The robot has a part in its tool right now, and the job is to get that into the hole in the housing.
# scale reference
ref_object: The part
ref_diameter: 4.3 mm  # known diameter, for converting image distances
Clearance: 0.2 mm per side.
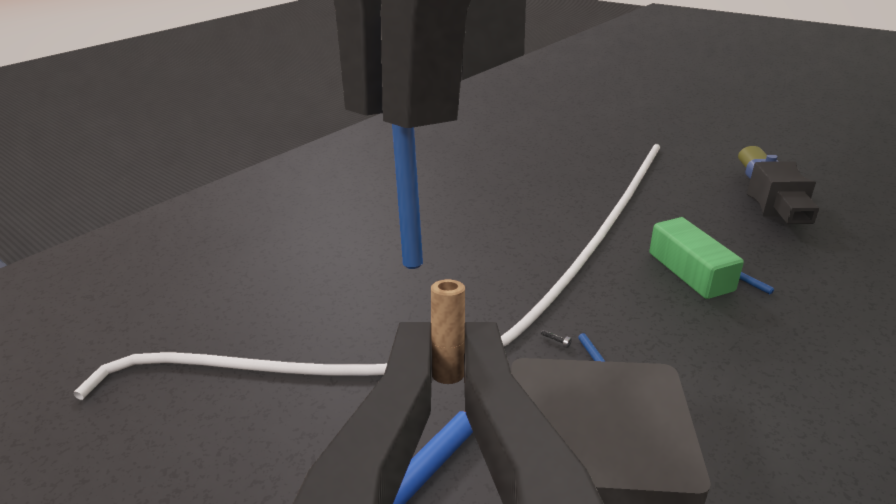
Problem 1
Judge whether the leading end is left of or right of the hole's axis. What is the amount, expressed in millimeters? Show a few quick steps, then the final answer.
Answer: Leading end at (413, 266), hole at (447, 286)
Gap along the axis ≈ 8.0 mm
Pushed straight in, it lands at (413, 300)
Its miss has a component of 34.2 px left
Scale that way ≈ 4.49 px/mm
Offset = 34.2 / 4.49 = 7.6 mm
Answer: left, 7.6 mm
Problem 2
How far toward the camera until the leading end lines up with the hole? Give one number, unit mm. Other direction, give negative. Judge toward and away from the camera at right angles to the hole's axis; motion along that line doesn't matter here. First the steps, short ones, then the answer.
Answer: Leading end at (413, 266), hole at (447, 286)
Gap along the axis ≈ 8.0 mm
Pushed straight in, it lands at (413, 300)
Its miss has a component of 13.5 px toward the camera
Scale that way ≈ 2.02 px/mm
Offset = 13.5 / 2.02 = 6.7 mm
Answer: -6.7
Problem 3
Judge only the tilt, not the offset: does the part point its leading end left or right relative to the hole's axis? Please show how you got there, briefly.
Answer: Leading end at (413, 266)
20 mm back along its center line: (406, 174)
If it were straight, that would be at (411, 175)
The difference has a component of 4.7 px left
At about 4.98 px/mm, that's 4.7 / 4.98 = 0.9 mm
Its back end leans asin(0.9 / 20) = 3° that way, so its leading end points right
Answer: right
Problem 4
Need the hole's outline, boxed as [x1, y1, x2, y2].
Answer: [437, 281, 458, 290]
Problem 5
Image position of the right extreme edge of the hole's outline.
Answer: (458, 286)
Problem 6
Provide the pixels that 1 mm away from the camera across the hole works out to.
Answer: 1.9
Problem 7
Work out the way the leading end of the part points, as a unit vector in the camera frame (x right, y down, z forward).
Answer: [0.05, 0.94, 0.34]
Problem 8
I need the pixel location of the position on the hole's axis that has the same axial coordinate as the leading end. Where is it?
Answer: (447, 253)
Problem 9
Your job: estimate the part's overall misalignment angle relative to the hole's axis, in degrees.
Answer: 4 deg
